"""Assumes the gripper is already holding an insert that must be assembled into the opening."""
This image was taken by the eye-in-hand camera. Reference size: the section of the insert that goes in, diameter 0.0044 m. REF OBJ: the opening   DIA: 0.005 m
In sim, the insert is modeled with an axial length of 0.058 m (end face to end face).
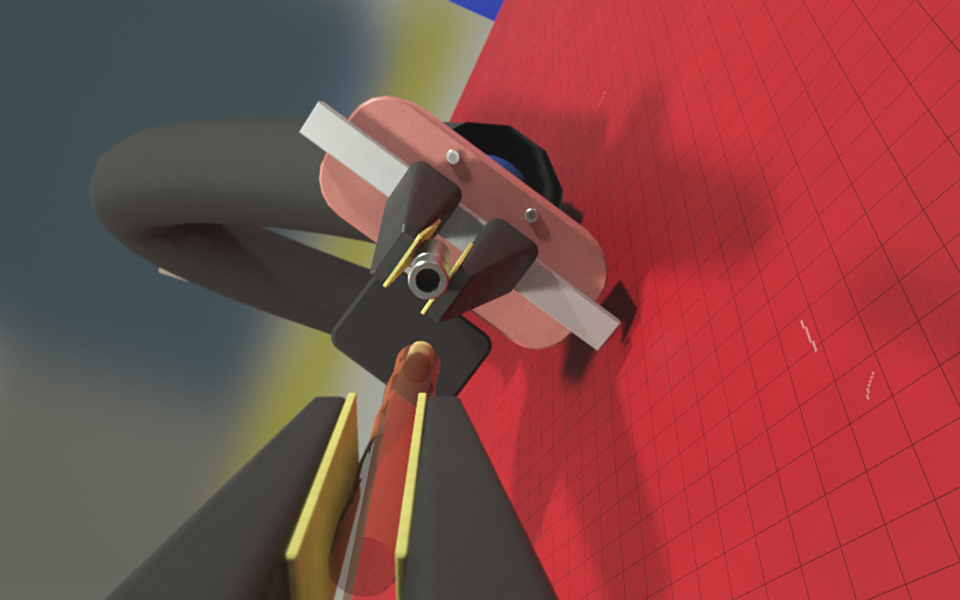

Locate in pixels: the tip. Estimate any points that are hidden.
(421,352)

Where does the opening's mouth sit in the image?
(428,280)

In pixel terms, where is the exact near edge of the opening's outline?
(429,269)

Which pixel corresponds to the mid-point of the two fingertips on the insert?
(389,445)

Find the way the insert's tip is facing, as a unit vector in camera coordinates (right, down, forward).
[0.02, -0.29, 0.96]

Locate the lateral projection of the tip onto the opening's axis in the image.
(420,325)

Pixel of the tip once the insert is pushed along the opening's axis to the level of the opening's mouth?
(428,303)

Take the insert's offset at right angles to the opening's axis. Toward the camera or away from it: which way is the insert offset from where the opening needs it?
Away

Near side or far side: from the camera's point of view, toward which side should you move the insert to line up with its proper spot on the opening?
Near side

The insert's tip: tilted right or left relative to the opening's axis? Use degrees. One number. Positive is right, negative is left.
2.5

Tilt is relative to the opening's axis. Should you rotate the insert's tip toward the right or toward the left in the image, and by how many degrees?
Toward the left, 2.5°

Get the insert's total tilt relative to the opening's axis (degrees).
2.6 deg
